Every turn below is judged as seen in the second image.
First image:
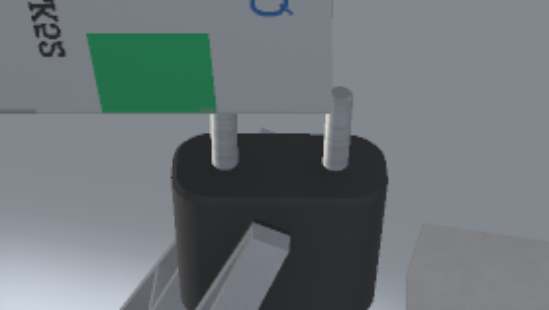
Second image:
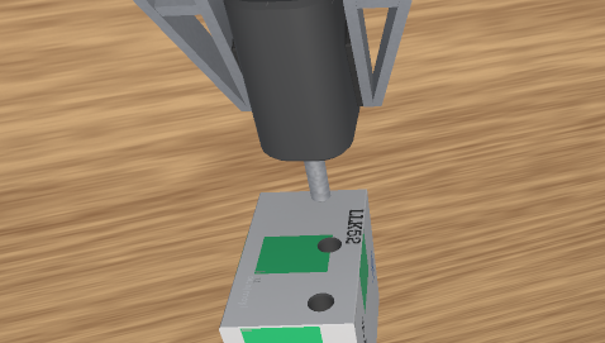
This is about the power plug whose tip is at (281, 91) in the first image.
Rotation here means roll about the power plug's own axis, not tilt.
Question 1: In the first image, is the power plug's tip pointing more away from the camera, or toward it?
Toward
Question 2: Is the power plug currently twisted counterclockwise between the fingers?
No
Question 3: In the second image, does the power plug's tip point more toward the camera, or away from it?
Away
